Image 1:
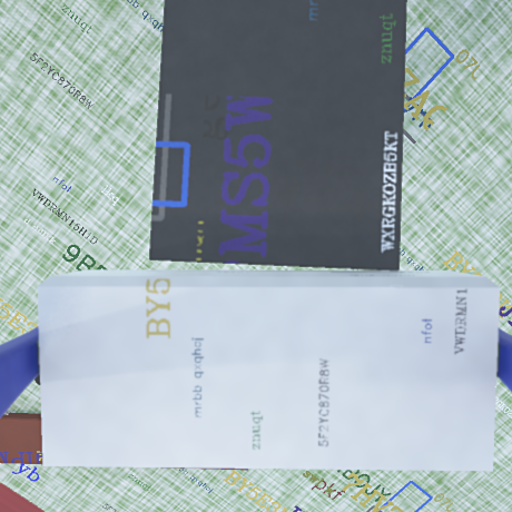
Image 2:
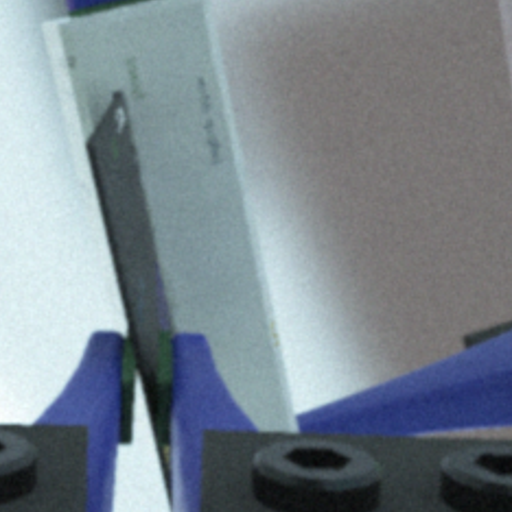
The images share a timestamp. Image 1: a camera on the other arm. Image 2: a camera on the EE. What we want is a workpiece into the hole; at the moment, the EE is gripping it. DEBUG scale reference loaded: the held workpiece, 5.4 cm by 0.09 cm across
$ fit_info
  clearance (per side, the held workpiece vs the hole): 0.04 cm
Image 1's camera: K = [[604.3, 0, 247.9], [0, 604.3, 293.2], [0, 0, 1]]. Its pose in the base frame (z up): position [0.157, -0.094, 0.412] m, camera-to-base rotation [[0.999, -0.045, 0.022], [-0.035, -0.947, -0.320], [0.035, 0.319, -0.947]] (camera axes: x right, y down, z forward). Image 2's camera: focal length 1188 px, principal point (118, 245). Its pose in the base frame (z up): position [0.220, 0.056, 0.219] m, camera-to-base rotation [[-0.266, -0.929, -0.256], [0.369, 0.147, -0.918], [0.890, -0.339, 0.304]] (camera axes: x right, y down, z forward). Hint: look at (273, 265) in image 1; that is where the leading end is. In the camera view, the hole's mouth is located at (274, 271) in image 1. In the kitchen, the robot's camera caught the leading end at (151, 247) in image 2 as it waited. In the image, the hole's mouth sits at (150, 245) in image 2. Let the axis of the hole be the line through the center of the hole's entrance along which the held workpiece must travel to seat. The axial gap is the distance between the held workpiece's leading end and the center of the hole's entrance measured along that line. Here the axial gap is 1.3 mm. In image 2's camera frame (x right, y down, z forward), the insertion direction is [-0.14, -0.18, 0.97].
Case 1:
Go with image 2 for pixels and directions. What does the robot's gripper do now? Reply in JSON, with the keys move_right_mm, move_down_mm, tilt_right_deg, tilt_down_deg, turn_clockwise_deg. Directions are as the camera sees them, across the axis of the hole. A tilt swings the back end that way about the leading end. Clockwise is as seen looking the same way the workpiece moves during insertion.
{"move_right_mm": 0.0, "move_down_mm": -0.2, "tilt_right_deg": 10, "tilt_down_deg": 0, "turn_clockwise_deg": 0}
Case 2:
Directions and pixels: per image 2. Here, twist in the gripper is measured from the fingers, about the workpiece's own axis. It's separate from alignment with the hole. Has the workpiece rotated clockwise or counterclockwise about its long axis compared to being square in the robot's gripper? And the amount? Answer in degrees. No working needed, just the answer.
Counterclockwise, 14 deg
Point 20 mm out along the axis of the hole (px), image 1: (274, 177)
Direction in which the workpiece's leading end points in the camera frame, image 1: [-0.05, 1.00, -0.08]
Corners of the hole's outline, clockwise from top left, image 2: (112, 96), (122, 94), (187, 385), (178, 387)
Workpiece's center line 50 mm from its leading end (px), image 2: (150, 316)
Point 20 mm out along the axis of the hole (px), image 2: (171, 268)
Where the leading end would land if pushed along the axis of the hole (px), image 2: (150, 246)
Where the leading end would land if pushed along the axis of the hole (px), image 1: (273, 271)
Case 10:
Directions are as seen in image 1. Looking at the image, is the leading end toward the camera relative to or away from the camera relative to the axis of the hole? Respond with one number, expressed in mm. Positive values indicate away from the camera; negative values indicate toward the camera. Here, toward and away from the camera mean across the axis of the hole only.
0
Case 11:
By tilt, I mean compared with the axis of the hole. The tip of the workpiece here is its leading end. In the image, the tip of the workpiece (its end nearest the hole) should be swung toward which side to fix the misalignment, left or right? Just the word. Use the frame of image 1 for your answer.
right
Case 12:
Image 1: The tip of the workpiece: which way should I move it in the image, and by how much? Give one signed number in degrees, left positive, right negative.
-2°
